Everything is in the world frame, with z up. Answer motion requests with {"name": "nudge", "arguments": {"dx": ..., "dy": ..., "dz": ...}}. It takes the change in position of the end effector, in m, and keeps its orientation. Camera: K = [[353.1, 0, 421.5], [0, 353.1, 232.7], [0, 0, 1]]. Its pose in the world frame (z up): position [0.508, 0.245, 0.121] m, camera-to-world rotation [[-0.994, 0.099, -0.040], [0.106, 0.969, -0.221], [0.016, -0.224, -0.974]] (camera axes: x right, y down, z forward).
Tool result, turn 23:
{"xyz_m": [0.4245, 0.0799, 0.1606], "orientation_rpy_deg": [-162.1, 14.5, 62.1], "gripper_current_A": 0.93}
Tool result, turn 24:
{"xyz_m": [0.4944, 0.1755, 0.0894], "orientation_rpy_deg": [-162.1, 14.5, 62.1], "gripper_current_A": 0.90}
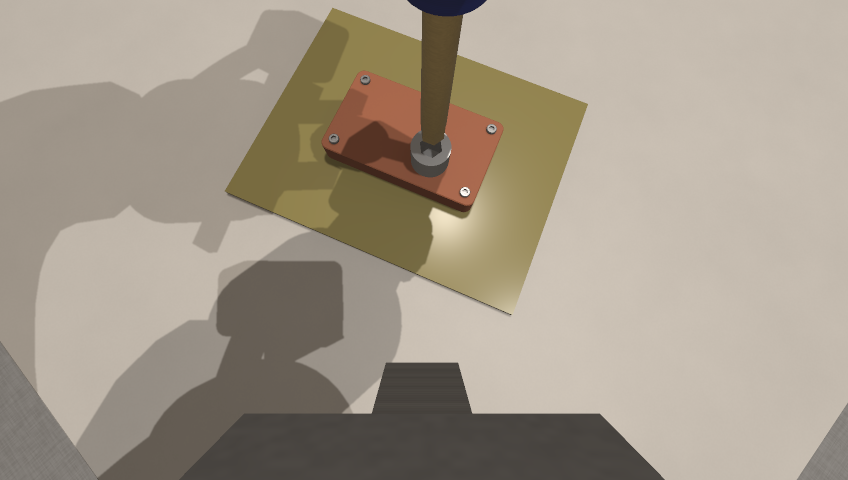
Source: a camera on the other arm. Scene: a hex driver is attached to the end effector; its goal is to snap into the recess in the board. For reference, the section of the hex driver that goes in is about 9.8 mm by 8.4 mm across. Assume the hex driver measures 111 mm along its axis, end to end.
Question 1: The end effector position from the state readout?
[0.4944, 0.1755, 0.0894]
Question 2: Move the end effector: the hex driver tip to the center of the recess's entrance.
{"name": "nudge", "arguments": {"dx": 0.0001, "dy": -0.0002, "dz": -0.0105}}
